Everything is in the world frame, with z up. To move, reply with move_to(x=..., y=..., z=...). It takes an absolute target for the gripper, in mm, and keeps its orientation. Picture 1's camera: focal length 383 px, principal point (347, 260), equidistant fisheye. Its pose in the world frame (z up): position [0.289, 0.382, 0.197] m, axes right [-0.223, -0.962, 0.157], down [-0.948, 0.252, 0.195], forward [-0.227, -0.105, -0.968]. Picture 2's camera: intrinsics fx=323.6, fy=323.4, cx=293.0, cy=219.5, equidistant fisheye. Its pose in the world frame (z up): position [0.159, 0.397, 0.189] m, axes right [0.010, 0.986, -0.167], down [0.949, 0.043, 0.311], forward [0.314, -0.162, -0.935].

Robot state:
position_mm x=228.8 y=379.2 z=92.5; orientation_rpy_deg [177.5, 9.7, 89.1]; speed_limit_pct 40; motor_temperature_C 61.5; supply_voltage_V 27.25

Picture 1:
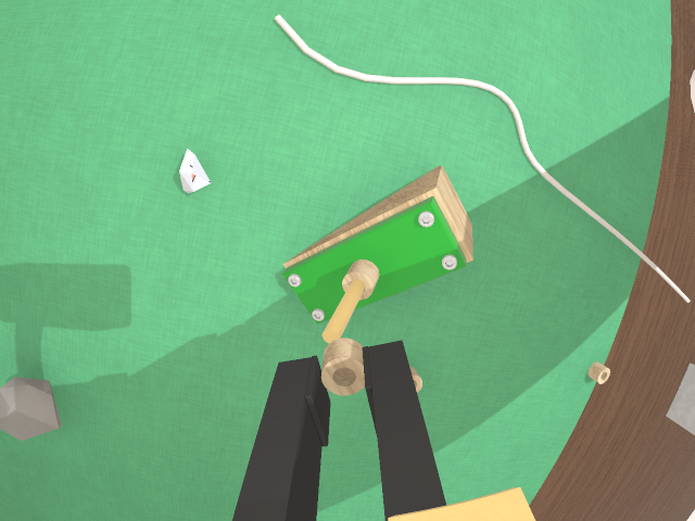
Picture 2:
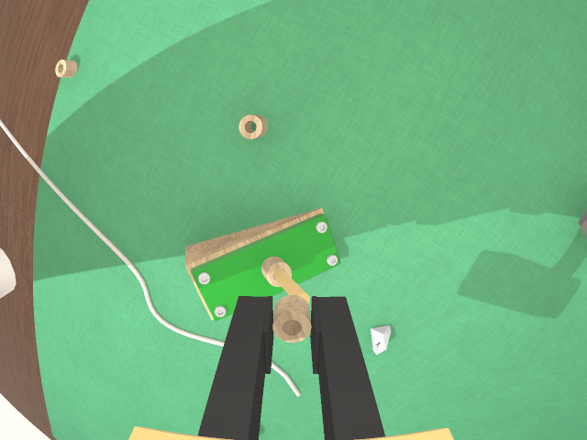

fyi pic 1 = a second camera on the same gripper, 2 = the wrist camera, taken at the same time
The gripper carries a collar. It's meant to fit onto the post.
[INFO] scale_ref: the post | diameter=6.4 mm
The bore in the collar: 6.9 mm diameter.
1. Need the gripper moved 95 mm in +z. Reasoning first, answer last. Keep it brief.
Now at x=228.8 y=379.2 z=92.5
Move by x=0.0 y=0.0 z=95.0
x: 228.8 + 0.0 = 228.8
y: 379.2 + 0.0 = 379.2
z: 92.5 + 95.0 = 187.5
Answer: move_to(x=228.8, y=379.2, z=187.5)
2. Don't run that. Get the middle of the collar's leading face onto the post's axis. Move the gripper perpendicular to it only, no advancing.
move_to(x=230.0, y=386.3, z=88.9)
